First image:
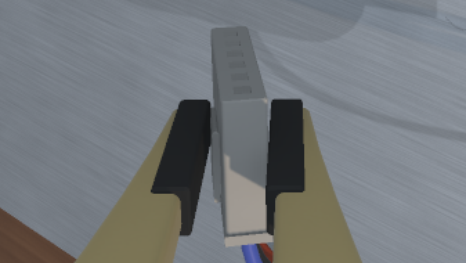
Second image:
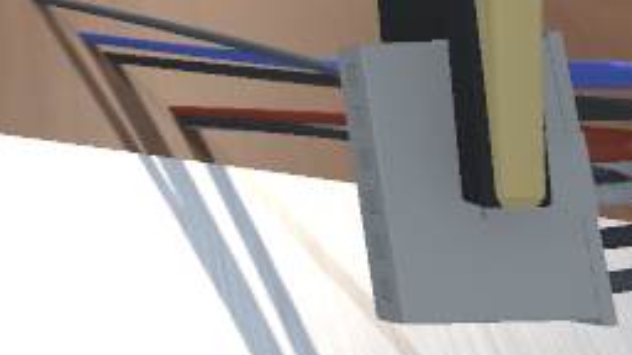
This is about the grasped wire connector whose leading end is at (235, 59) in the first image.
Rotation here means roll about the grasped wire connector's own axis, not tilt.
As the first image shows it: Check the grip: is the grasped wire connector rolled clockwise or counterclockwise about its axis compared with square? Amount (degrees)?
counterclockwise, 9°
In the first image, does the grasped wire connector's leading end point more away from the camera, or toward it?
toward
